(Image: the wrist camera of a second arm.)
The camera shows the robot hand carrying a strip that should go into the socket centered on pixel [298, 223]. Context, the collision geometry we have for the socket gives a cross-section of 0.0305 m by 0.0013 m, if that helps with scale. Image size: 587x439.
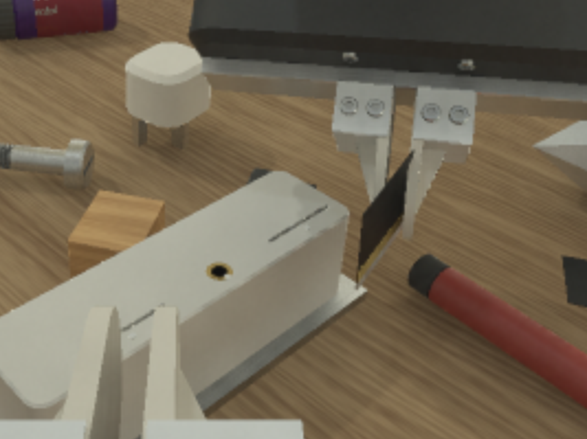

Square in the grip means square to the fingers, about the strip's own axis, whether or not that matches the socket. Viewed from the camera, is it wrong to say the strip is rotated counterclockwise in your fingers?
Yes
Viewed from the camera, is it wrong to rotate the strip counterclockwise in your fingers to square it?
No
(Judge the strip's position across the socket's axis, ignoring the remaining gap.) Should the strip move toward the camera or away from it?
away
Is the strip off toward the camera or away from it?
toward
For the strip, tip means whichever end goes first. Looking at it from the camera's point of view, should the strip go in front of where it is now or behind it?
behind
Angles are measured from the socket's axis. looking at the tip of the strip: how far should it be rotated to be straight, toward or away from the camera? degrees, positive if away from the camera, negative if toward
-15°
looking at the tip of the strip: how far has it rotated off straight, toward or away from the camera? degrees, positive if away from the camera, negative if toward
+15°
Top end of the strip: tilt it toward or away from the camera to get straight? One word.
away
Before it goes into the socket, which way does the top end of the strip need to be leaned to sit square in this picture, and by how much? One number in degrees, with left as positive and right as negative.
-3°
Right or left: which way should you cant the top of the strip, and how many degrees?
Right, 3 degrees
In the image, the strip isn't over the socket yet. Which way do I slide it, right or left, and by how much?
Left, 28.0 mm
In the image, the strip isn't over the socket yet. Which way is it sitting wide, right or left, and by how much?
Right, 28.0 mm
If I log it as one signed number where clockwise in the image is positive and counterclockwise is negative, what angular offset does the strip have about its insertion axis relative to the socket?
-9°
